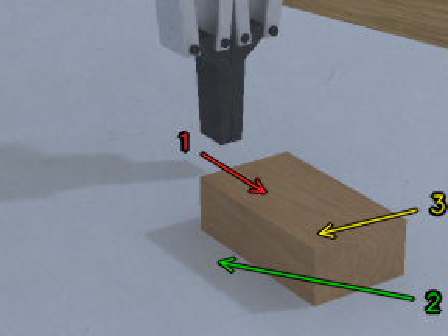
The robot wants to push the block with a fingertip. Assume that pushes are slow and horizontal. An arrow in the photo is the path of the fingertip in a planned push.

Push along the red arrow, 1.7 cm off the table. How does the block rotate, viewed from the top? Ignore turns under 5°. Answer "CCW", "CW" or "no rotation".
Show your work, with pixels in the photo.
The push goes from (202, 154) to (264, 192).
In the photo, it goes mostly right.
The center of mass is at (299, 224). Projected to the push's height, it's at (299, 212).
The push's line passes through the center of mass.
Pushing right, through the center of mass, slides it with almost no turn.
Answer: no rotation
